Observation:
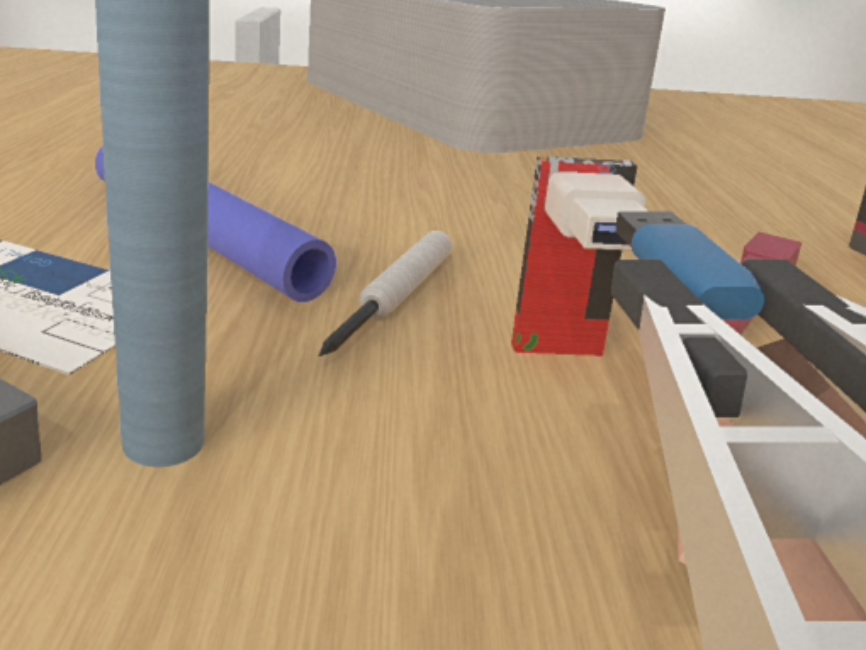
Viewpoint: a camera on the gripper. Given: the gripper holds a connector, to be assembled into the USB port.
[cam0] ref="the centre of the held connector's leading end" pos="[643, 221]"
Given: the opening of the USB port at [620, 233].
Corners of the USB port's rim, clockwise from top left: [594, 221], [650, 224], [646, 245], [590, 243]
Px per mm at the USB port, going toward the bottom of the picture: 4.2
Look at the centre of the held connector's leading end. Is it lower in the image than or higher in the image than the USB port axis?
Higher
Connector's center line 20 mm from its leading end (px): [681, 256]
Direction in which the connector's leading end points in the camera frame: [0.00, -0.34, 0.94]
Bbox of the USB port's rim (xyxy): [590, 221, 650, 245]
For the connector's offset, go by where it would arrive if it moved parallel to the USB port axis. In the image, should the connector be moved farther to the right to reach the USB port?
No
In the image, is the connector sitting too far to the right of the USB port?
Yes
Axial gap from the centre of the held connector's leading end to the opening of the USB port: 0.0063 m
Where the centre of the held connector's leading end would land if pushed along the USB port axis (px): [633, 211]
